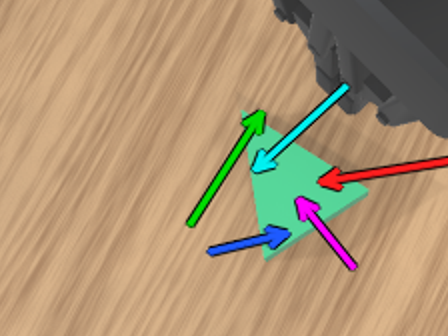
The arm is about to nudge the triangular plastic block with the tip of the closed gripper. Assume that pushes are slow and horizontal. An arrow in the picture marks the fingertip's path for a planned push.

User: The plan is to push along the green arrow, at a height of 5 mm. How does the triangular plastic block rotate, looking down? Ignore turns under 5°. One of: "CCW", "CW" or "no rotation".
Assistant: CW
